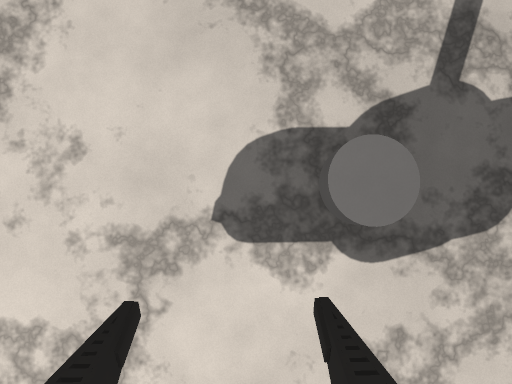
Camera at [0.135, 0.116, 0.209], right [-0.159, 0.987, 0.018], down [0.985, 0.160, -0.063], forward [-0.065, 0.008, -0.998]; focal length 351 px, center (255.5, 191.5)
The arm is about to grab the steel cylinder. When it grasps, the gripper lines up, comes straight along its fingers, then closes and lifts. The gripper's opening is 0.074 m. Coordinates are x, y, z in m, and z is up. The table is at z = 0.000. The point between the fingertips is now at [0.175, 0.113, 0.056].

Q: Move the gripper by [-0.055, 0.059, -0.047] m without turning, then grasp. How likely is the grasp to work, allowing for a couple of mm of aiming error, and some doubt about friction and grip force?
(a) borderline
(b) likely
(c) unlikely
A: a
